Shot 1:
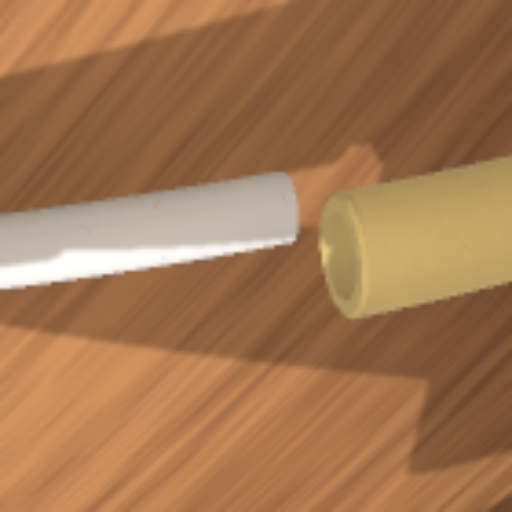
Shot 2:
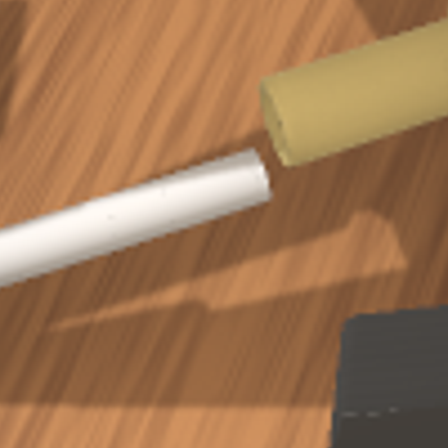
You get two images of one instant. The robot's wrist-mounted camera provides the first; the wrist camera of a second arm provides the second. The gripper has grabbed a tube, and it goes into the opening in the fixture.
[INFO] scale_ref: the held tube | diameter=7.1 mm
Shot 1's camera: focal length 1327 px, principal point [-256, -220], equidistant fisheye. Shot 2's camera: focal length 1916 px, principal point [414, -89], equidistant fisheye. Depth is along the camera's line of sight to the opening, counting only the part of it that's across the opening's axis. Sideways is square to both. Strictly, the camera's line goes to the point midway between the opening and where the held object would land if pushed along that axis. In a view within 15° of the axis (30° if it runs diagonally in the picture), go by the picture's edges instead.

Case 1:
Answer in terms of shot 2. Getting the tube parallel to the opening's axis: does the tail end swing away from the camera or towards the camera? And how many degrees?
0.0°
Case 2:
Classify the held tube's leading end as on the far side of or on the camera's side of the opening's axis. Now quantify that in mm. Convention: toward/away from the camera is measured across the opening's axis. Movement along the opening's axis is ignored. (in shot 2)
Far side, 6.7 mm
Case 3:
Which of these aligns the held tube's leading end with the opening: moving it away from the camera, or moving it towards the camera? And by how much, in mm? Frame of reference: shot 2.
Towards, 6.7 mm
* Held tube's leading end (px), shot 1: [286, 206]
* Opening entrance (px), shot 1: [340, 257]
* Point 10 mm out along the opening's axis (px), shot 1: [239, 276]
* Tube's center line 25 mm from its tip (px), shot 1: [35, 247]
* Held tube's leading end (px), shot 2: [261, 174]
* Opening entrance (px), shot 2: [273, 123]
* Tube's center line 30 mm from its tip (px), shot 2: [42, 244]
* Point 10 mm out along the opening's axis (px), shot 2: [199, 147]
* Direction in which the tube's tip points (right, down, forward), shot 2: [0.92, -0.28, 0.28]
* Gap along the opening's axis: 2.5 mm
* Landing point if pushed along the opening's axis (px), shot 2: [278, 168]
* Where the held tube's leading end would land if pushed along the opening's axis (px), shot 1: [310, 202]
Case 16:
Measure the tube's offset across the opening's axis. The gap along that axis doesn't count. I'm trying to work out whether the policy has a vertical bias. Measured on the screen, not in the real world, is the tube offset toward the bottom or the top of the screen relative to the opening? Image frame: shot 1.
Top
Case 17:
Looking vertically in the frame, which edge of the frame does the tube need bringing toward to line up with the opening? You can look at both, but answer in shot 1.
The bottom edge
